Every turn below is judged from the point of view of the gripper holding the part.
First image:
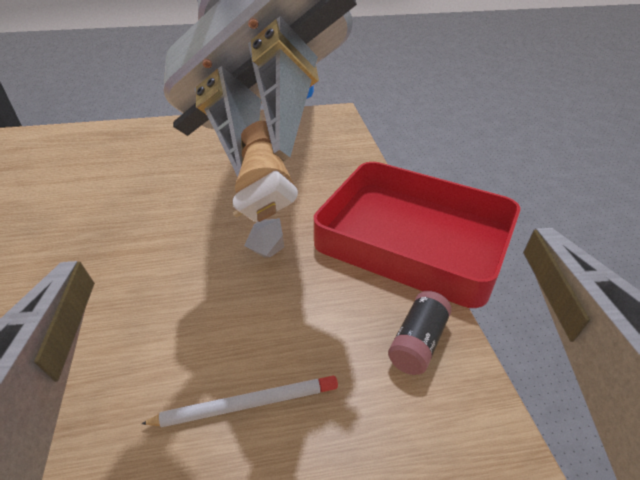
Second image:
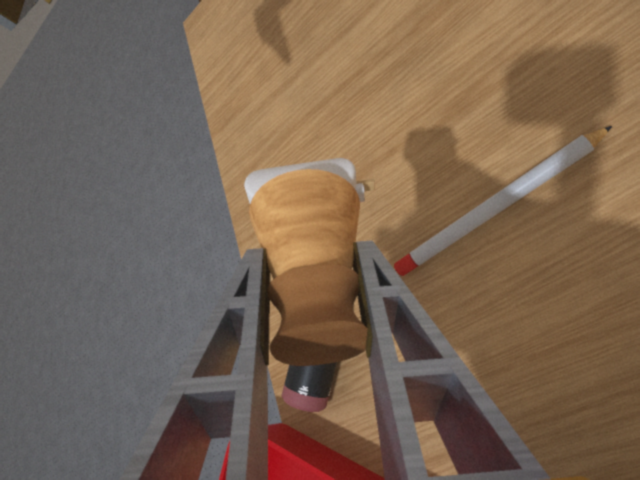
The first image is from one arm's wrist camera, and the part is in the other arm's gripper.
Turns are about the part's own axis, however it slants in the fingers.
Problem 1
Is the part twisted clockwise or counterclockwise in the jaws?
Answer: Counterclockwise

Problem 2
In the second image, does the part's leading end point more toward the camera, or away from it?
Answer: Away
